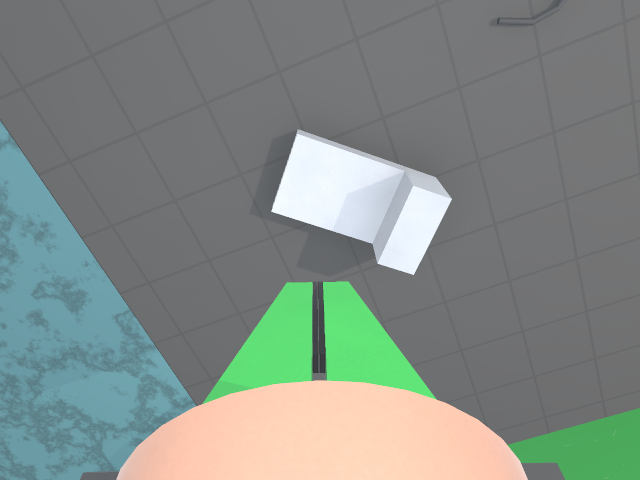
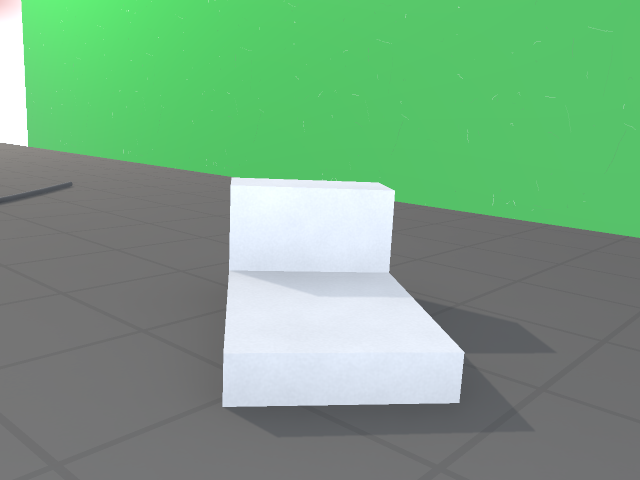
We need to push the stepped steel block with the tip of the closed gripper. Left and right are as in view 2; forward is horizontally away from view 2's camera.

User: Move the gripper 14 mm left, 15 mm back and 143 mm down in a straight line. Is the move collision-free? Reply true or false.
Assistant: true
